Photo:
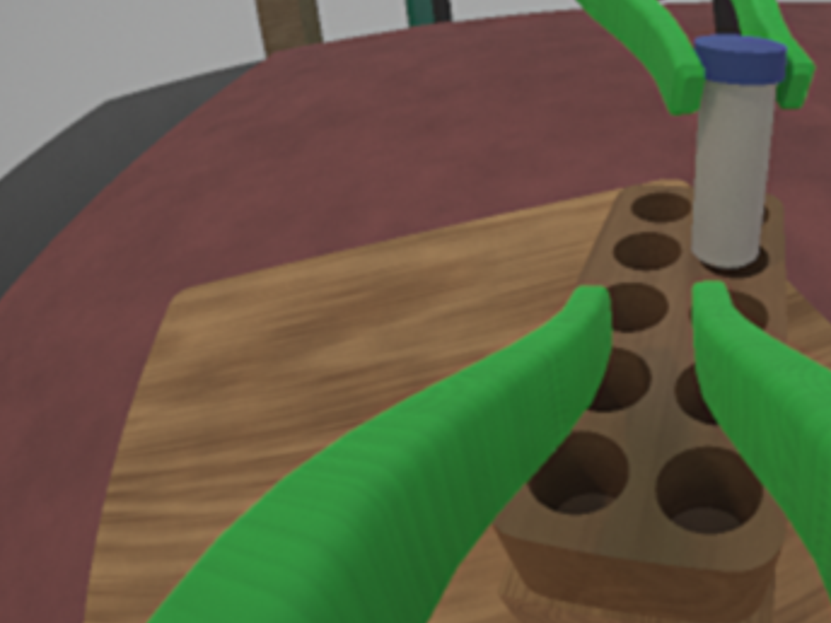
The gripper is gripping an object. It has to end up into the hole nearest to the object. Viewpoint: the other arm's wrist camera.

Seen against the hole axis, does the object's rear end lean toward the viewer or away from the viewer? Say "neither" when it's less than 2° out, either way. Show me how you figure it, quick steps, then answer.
If it were straight, the object would be seen about 55° from end-on
It's seen about 59° from end-on
Its rear end leans 59 - 55 = 4° away from the viewer, so its tip points toward the viewer
Answer: away
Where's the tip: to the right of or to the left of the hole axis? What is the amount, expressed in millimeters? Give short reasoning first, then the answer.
Tip at (724, 251), hole at (734, 257)
Gap along the axis ≈ 4.8 mm
Pushed straight in, it lands at (723, 263)
Its miss has a component of 10.3 px to the left
Scale that way ≈ 3.06 px/mm
Offset = 10.3 / 3.06 = 3.4 mm
Answer: 3.4 mm left
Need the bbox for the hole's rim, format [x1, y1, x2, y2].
[699, 238, 769, 278]
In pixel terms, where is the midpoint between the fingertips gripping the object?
(746, 92)
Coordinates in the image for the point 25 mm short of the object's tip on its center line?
(730, 179)
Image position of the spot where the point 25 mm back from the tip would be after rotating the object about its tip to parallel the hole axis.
(728, 181)
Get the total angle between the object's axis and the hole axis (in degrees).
4
